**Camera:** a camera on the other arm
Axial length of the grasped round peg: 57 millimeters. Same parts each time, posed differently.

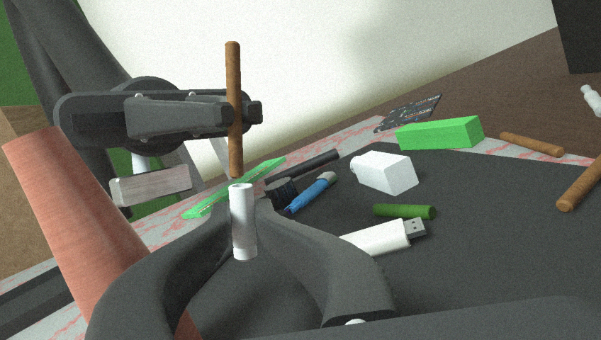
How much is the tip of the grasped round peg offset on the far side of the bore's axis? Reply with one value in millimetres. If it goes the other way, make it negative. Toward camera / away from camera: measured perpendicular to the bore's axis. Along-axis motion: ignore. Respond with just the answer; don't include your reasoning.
4.1

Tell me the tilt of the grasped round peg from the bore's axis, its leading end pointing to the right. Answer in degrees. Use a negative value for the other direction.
-2

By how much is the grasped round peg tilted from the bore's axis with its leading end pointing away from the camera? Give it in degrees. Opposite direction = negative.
1

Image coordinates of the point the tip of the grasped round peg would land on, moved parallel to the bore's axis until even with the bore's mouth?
[237, 183]

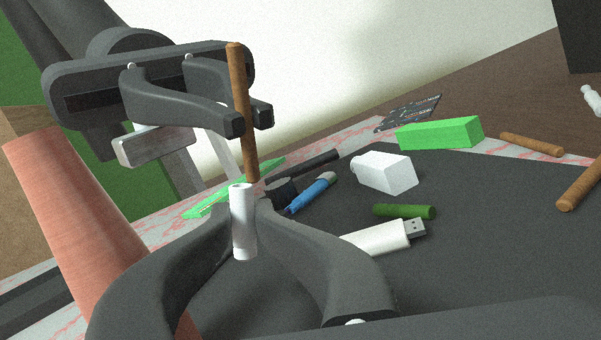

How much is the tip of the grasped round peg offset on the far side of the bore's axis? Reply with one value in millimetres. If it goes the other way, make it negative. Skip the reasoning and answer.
0.1

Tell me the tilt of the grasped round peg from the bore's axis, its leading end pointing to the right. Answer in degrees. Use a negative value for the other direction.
4

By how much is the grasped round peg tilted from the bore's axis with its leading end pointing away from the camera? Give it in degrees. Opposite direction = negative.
16

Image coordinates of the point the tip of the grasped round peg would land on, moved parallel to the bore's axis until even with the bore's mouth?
[254, 184]

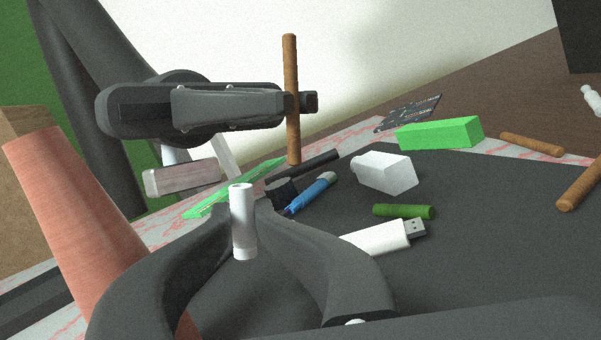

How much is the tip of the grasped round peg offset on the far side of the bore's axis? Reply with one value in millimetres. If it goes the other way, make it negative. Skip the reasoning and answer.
7.9

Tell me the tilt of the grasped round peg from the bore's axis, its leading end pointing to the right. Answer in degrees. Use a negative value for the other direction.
0

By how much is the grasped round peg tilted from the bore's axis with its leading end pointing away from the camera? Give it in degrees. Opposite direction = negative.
0

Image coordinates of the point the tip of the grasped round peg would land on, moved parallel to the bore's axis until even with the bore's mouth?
[295, 178]

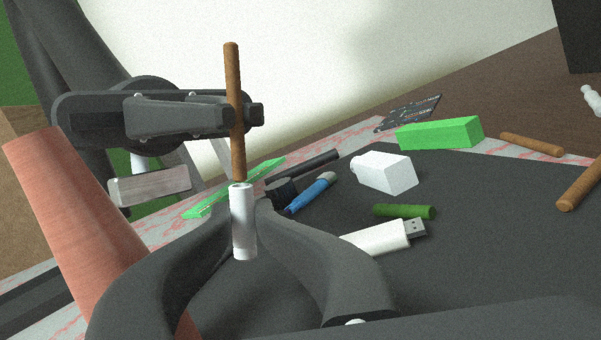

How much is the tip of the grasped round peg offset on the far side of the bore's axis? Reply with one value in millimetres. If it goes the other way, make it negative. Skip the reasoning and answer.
0.0

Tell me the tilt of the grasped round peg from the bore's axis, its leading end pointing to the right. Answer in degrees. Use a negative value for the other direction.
0

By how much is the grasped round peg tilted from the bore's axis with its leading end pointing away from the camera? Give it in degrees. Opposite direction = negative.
0

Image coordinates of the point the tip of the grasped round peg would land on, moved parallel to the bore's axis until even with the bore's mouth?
[240, 185]
